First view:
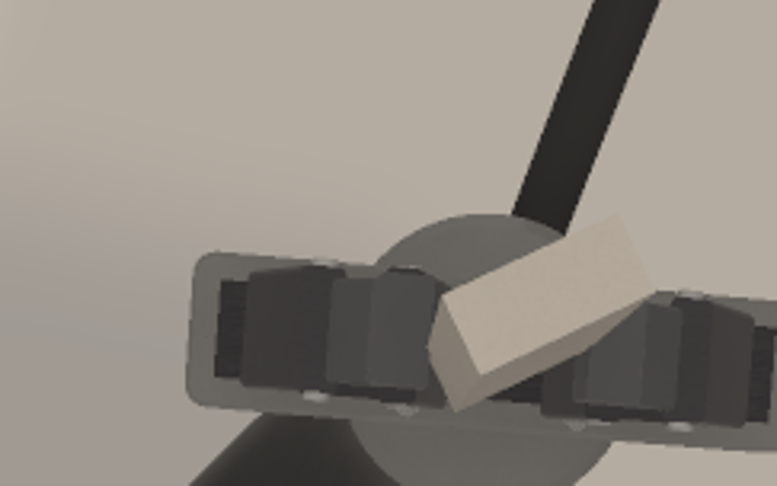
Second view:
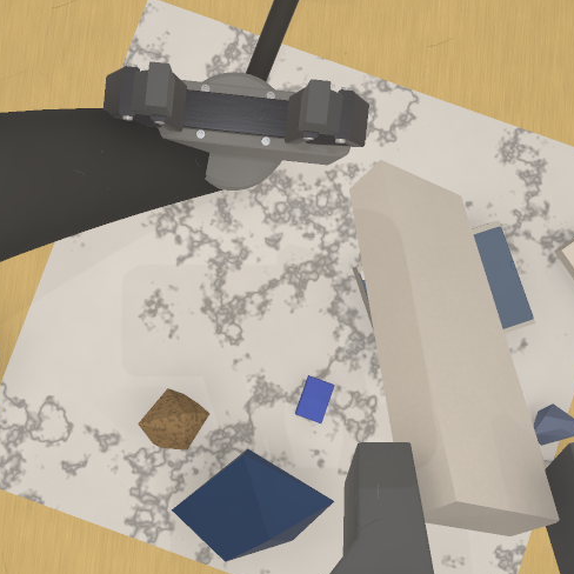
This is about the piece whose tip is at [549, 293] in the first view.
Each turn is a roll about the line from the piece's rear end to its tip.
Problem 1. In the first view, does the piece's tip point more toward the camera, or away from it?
Toward

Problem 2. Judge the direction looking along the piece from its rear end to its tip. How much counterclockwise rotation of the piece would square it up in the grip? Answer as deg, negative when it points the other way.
30

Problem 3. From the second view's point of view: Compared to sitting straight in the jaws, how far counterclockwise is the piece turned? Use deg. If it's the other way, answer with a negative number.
-30
